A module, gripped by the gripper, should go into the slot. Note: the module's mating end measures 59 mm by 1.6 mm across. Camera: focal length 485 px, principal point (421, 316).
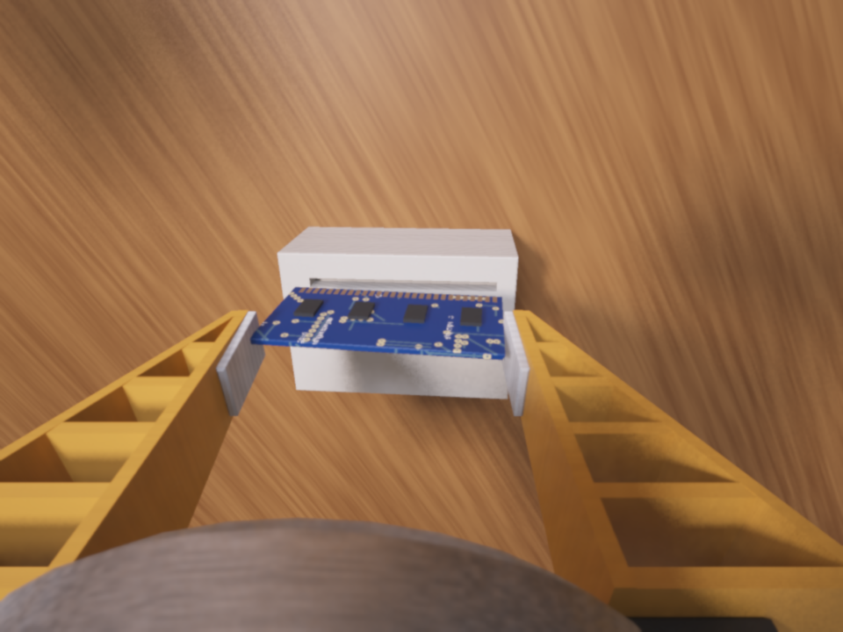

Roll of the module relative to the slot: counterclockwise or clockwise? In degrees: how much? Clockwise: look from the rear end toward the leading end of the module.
clockwise, 1°
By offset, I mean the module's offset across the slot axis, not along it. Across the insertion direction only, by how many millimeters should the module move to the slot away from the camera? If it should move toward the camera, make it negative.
+4.5 mm
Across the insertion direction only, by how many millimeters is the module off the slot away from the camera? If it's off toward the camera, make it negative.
-4.5 mm
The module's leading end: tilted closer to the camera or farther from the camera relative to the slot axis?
closer
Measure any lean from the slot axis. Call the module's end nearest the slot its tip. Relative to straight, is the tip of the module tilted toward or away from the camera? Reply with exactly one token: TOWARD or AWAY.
TOWARD
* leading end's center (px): (396, 293)
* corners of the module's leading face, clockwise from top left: (298, 286), (498, 296), (498, 301), (299, 291)
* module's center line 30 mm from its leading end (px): (373, 347)
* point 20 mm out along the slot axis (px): (392, 310)
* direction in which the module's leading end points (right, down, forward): [0.12, -0.45, 0.89]
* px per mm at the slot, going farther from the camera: 2.9
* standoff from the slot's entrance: 18.5 mm
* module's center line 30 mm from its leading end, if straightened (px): (377, 343)
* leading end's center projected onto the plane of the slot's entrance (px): (404, 271)
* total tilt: 3°
